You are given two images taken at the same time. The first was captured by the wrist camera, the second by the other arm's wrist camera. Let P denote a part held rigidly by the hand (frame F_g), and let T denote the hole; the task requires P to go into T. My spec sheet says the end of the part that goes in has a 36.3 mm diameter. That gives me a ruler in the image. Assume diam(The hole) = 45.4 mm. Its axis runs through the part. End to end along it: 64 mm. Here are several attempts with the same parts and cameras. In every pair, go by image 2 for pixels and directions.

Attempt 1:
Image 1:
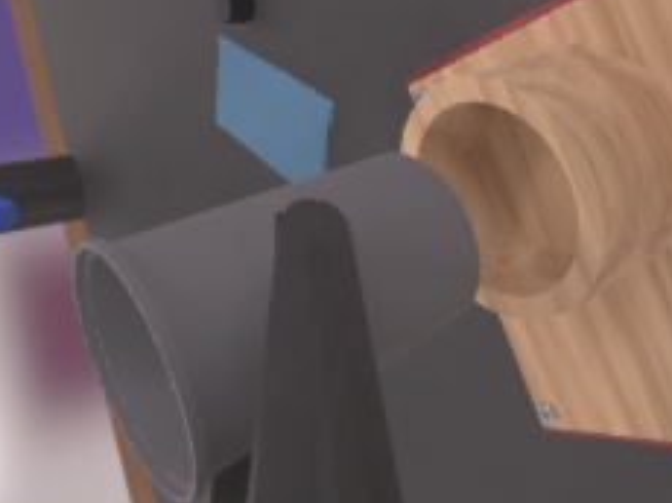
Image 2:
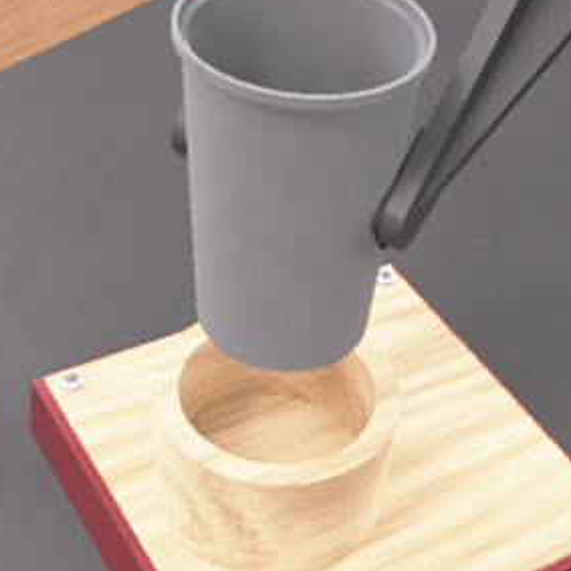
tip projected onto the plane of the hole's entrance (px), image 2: (277, 389)

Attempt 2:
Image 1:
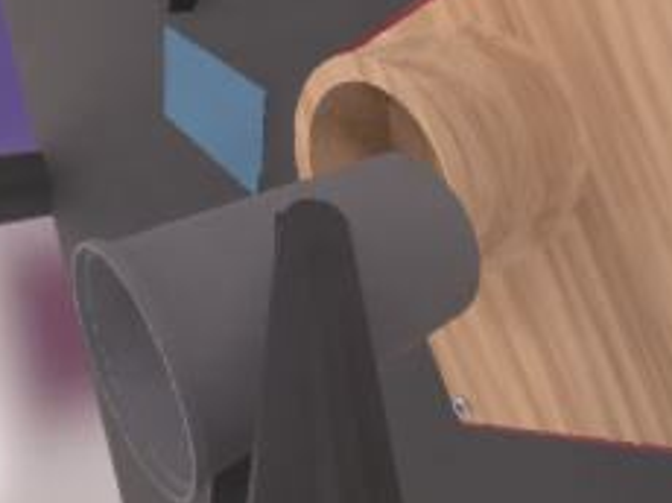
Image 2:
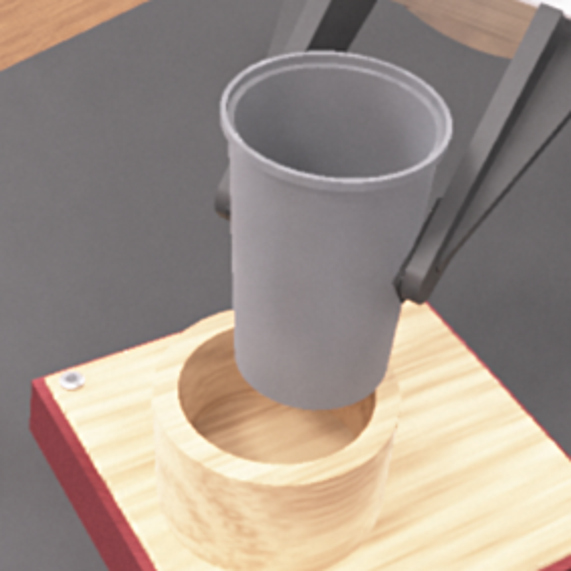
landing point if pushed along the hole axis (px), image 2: (311, 354)
